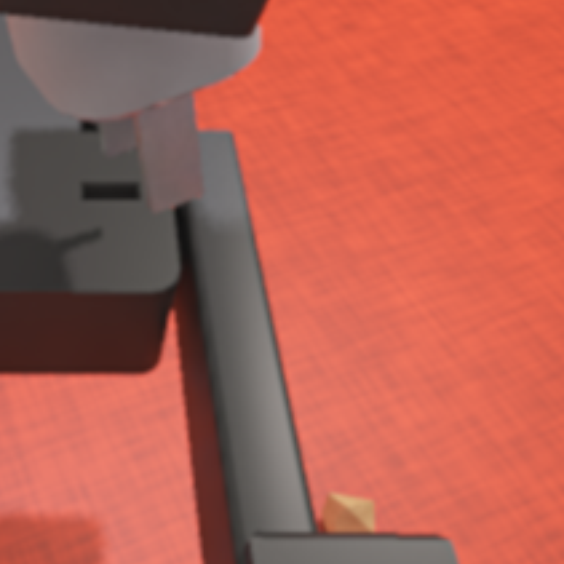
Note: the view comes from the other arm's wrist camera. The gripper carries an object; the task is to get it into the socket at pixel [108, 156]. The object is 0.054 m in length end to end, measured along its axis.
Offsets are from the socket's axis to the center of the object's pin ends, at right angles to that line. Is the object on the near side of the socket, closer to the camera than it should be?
Yes
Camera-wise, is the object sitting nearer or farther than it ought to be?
nearer
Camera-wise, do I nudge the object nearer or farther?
farther
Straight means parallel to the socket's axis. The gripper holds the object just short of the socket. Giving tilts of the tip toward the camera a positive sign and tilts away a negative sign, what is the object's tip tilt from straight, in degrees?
+11°
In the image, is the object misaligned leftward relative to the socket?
No
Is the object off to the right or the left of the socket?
It's off to the right.
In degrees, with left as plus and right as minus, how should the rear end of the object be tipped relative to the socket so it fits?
-13°
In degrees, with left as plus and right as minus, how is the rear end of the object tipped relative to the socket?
+13°
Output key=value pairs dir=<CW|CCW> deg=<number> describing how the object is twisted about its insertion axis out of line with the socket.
dir=CCW deg=22
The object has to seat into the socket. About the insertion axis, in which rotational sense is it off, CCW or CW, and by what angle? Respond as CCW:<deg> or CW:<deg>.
CCW:22
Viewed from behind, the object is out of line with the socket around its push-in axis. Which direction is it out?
Counterclockwise
